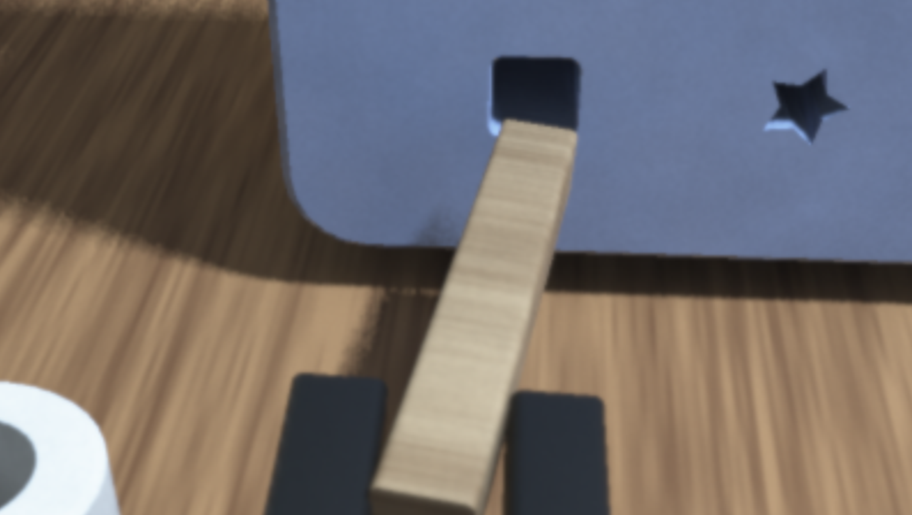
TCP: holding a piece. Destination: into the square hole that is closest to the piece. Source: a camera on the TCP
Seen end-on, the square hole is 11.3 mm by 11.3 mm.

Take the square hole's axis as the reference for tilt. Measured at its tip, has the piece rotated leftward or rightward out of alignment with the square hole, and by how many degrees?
Rightward, 9°
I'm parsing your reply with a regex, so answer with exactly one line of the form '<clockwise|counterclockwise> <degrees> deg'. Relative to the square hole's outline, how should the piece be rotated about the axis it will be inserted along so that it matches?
counterclockwise 4 deg
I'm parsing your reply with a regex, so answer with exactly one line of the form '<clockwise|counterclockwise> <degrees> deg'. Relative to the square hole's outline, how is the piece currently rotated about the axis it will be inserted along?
clockwise 4 deg
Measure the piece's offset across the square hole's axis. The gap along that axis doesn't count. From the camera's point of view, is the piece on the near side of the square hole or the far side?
The far side.
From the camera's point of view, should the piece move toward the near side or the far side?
Toward the near side.
